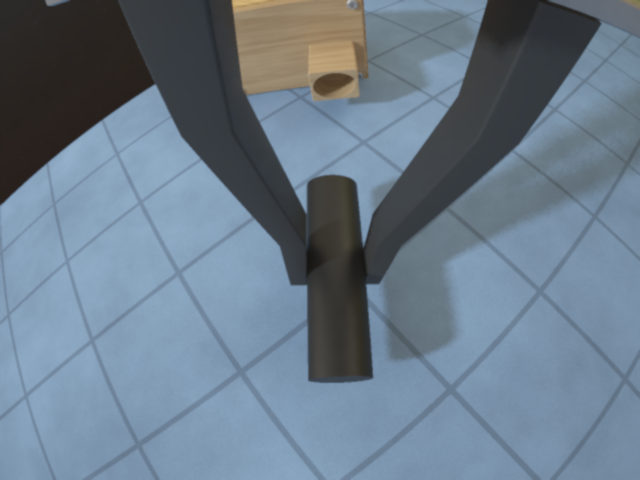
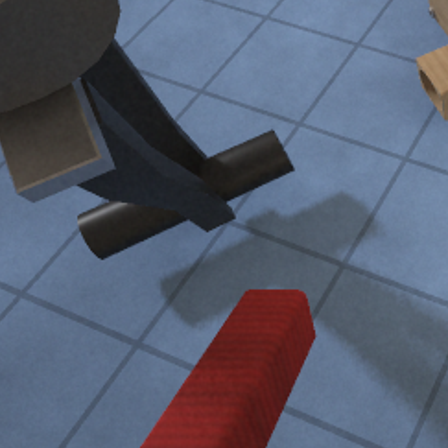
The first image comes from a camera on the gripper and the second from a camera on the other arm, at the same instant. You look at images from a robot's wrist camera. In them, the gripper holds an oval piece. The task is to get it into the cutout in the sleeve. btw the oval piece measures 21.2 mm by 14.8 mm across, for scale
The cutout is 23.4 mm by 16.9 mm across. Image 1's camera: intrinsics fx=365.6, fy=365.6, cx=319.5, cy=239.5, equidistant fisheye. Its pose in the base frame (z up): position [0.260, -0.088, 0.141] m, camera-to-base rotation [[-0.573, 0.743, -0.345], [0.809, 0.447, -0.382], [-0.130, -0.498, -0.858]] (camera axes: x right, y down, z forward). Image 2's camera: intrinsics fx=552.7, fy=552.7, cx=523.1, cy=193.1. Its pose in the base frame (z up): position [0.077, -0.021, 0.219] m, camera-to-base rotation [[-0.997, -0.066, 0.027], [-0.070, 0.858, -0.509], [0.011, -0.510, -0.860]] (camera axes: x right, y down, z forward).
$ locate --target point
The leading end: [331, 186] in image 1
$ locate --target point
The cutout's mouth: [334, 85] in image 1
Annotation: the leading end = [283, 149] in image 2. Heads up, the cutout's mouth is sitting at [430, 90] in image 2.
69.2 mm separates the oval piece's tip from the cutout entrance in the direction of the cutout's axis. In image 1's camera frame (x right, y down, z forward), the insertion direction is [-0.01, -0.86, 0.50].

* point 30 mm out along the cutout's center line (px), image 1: [336, 121]
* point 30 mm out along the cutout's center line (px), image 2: [370, 116]
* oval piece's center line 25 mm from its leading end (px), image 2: [226, 175]
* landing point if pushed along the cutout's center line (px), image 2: [427, 86]
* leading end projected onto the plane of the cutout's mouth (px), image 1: [328, 87]
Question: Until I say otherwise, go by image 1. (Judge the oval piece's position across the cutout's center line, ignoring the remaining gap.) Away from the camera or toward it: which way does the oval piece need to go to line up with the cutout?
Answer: toward
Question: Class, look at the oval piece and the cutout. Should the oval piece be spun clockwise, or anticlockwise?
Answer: anticlockwise
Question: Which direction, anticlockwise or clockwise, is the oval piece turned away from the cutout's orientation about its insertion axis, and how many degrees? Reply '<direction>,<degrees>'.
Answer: clockwise,9.1
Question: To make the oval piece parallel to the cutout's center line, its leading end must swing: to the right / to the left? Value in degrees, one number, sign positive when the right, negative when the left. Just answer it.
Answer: +0.9
